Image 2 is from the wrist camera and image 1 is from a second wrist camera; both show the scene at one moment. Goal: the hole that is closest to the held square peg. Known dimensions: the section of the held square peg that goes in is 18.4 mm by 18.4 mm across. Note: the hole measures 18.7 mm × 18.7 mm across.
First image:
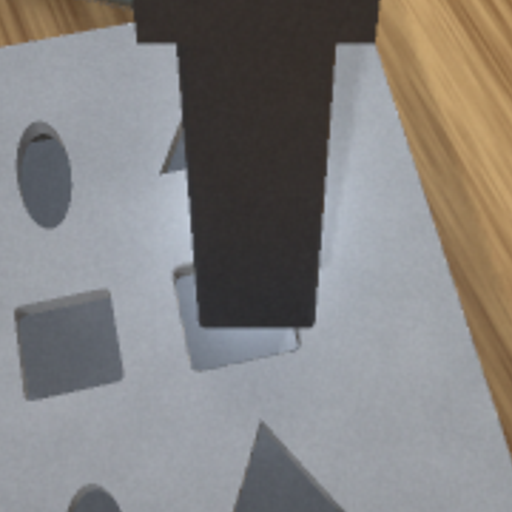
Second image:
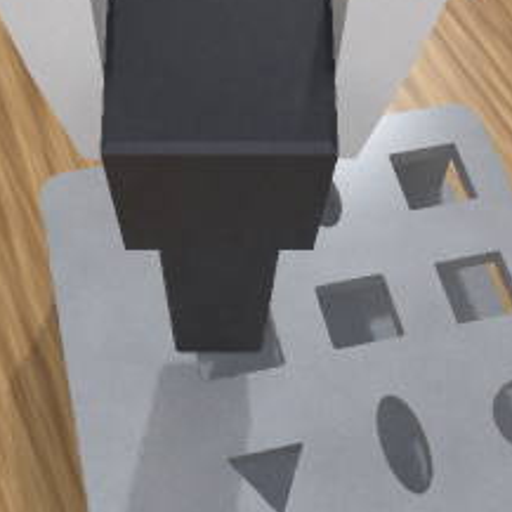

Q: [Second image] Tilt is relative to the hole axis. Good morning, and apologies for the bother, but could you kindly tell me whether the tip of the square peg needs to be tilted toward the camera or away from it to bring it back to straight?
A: Toward
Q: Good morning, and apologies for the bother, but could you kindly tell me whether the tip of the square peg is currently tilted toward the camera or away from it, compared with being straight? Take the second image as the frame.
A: Away
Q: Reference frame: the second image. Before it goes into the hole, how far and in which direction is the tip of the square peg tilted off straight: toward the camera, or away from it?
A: 11° away from the camera
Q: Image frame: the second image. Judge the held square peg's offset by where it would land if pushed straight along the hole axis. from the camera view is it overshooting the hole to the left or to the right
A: to the left
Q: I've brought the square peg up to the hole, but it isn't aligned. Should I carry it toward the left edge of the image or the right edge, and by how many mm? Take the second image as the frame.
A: The right edge, 3.6 mm
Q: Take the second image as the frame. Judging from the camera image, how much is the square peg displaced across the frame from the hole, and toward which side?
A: 3.6 mm toward the left
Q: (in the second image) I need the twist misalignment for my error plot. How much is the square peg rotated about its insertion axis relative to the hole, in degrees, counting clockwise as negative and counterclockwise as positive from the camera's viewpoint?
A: -13°
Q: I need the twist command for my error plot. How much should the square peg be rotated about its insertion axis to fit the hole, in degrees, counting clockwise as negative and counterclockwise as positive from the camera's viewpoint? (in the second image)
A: 13°
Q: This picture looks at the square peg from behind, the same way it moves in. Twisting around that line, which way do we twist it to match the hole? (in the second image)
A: Counterclockwise.
